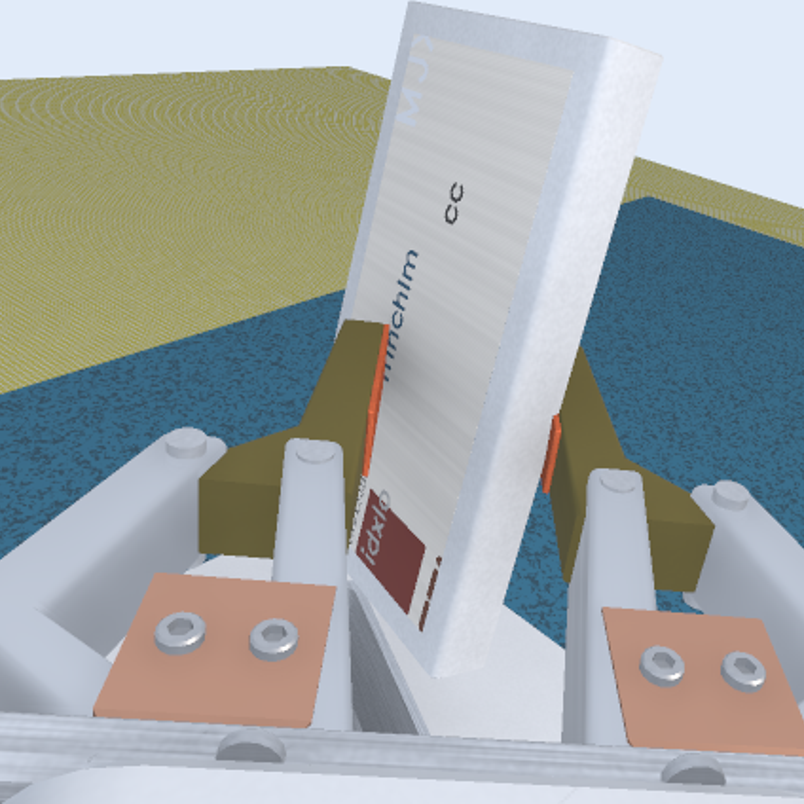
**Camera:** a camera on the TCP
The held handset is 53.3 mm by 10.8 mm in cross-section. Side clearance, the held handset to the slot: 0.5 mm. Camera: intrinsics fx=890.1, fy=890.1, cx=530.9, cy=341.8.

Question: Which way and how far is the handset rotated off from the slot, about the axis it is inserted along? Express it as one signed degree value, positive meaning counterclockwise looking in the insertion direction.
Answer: +8°
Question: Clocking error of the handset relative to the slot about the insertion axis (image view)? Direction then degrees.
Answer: CCW 8 deg
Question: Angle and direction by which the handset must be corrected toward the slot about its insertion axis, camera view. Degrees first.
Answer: 8° clockwise
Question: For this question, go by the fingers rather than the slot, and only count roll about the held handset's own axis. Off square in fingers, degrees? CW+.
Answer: -32°
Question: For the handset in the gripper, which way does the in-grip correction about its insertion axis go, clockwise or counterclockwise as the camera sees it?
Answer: clockwise
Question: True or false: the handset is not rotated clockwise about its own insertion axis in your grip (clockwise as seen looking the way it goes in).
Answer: True
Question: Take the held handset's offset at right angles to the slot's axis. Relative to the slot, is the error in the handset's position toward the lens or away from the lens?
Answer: Toward the lens
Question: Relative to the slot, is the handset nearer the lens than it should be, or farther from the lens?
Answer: Nearer
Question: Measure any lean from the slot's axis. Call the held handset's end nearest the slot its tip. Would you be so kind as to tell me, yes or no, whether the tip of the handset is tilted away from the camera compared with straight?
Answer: No
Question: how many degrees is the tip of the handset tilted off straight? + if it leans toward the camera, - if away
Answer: +9°
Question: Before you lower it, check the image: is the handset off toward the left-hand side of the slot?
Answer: No
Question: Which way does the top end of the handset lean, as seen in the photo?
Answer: Right
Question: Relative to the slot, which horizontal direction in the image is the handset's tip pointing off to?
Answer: Left
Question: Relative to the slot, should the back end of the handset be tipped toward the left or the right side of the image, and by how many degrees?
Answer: Toward the left side, 7 degrees
